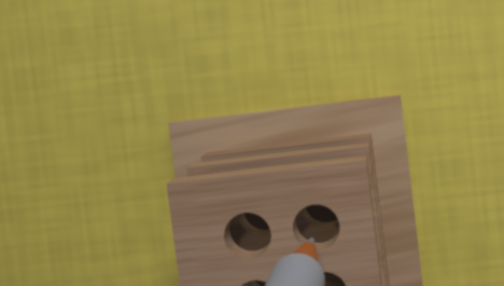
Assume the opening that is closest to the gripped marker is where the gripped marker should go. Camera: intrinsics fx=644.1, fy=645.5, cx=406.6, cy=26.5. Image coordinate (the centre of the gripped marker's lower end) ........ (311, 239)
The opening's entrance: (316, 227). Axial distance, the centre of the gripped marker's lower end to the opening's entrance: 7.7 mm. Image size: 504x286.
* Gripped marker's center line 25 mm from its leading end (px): (299, 274)
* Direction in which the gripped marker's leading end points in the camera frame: [-0.01, -0.04, 1.00]
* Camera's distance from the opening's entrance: 21.5 cm
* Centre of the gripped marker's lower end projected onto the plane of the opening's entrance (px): (315, 230)
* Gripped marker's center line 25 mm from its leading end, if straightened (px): (299, 274)
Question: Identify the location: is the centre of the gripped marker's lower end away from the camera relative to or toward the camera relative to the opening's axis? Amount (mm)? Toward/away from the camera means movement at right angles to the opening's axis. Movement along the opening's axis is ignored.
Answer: Away, 1 mm
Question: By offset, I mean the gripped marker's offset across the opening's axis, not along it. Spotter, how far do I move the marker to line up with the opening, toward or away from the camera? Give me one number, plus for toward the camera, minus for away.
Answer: +1 mm
